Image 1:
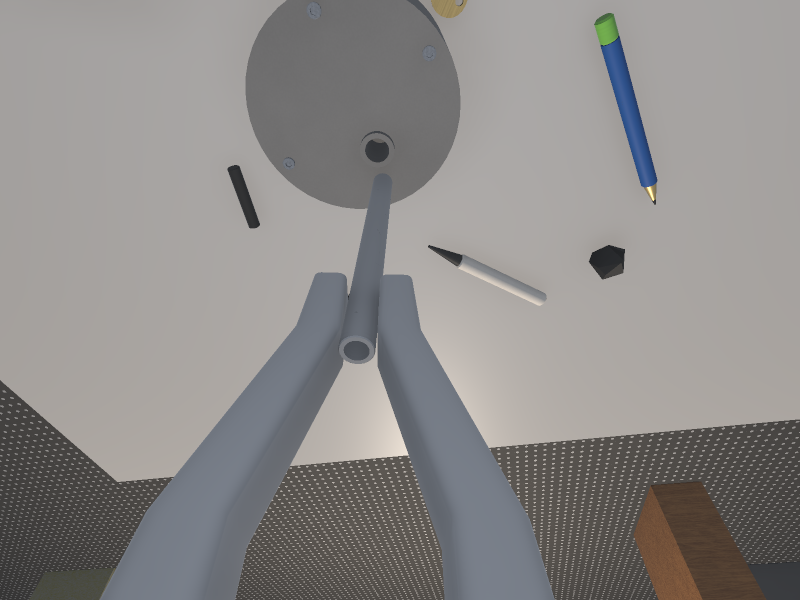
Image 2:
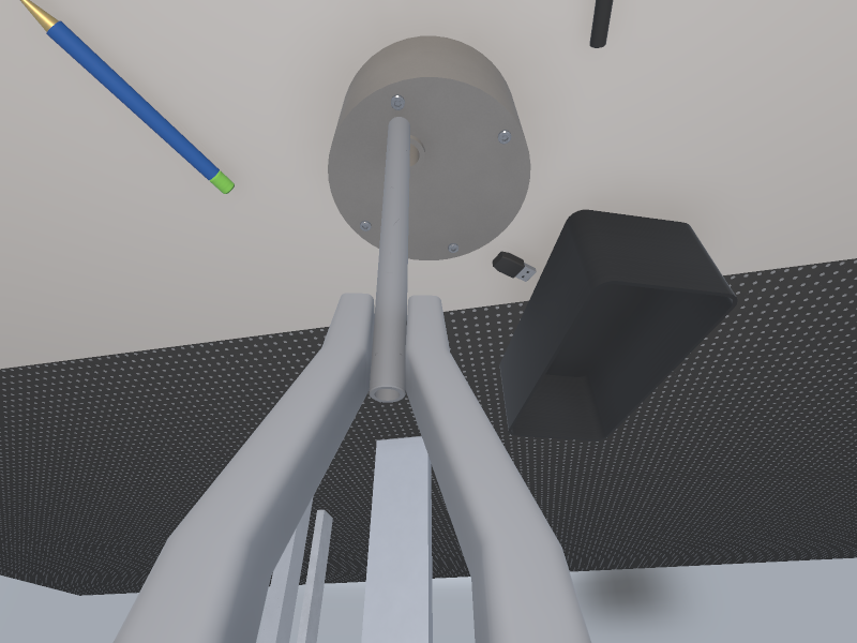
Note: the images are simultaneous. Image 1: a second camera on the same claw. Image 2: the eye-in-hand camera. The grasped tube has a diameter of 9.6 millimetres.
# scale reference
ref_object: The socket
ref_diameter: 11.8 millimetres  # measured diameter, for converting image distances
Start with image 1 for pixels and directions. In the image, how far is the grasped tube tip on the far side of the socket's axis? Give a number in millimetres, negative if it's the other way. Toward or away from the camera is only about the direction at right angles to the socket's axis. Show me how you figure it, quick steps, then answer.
Image 1: tip at x=382, y=182, socket at x=377, y=150
Image 2: tip at x=399, y=127, socket at x=406, y=155
Let g be the gap along the axis, d the offset away from image 1's camera, and s the offset to the right in image 1
s ≈ 4.7 mm
In image 1 it looks 14.6 mm out along the axis: 0.35 g + 0.94 d - 0.03 s = 14.6
In image 2 it looks -11.2 mm out along the axis: 0.47 g - 0.88 d - 0.05 s = -11.2
Solving: g = 3.6 mm, d = 14.4 mm
Answer: 14.4

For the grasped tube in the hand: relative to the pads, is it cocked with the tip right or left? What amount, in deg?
right, 1°

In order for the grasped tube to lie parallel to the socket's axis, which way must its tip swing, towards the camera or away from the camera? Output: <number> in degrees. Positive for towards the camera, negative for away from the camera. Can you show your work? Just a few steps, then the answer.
Tip at x=382, y=182
50 mm back along its center line: x=376, y=223
If it were straight, that would be at x=377, y=233
The difference has a component of 9.0 px towards the camera
At about 2.13 px/mm, that's 9.0 / 2.13 = 4.2 mm
Its tail end leans asin(4.2 / 50) = 5° that way, so its tip points away from the camera
Answer: 5

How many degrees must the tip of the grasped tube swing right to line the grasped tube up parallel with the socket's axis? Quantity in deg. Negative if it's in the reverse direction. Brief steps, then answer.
Tip at x=382, y=182
50 mm back along its center line: x=376, y=223
If it were straight, that would be at x=377, y=233
The difference has a component of 2.5 px left
At about 2.43 px/mm, that's 2.5 / 2.43 = 1.0 mm
Its tail end leans asin(1.0 / 50) = 1° that way, so its tip points right
Answer: -1

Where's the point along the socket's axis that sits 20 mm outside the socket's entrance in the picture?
x=374, y=166

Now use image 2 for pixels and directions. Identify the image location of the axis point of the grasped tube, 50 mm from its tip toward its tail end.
x=396, y=201

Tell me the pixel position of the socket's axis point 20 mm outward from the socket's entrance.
x=405, y=178

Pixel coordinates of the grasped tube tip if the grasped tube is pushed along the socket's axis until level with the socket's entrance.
x=399, y=123

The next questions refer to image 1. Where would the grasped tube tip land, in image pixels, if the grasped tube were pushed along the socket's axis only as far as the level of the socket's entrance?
x=383, y=179

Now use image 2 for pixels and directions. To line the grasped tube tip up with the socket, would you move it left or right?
right

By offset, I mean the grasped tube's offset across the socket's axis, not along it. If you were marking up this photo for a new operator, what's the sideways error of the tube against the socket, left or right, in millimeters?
Left, 4.1 mm
